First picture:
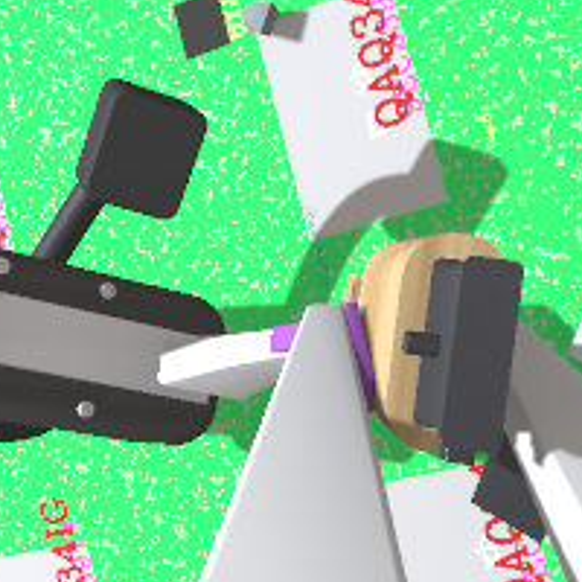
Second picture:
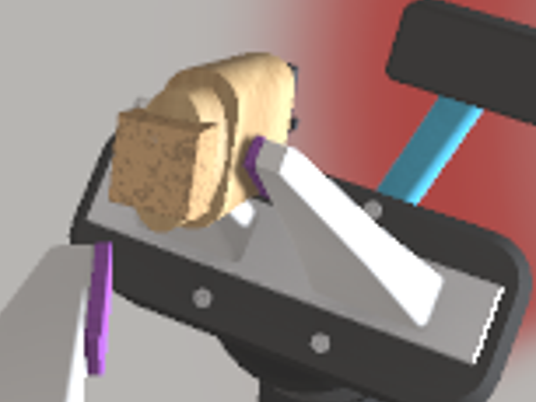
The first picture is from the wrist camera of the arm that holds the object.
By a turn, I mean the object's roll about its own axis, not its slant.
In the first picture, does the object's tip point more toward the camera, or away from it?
away
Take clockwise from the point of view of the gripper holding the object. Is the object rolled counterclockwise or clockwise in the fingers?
clockwise
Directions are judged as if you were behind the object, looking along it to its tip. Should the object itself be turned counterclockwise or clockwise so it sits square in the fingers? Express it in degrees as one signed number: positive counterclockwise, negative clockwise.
6
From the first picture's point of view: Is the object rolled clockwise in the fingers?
yes
